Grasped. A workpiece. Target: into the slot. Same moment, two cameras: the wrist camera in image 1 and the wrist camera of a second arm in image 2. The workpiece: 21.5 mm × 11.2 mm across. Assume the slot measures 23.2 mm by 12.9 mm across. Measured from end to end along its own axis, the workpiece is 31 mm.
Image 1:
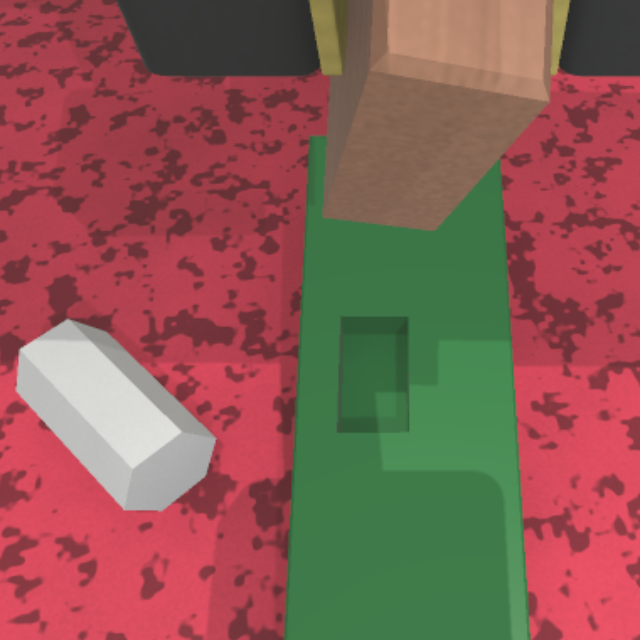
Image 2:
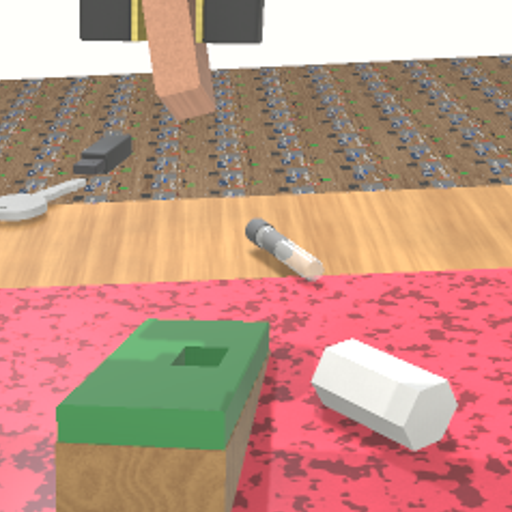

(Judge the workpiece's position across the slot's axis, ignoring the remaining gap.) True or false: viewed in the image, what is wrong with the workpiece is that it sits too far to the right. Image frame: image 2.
False

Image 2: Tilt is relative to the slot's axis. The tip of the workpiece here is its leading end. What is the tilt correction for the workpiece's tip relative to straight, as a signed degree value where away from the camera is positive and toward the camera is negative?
+20°

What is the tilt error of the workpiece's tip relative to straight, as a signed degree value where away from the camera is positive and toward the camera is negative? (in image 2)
-20°

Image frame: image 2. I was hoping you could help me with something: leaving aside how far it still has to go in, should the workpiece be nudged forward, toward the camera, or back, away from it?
forward

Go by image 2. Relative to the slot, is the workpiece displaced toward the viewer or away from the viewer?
Away from the viewer

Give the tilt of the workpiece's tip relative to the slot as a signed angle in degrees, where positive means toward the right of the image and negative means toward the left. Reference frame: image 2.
+9°
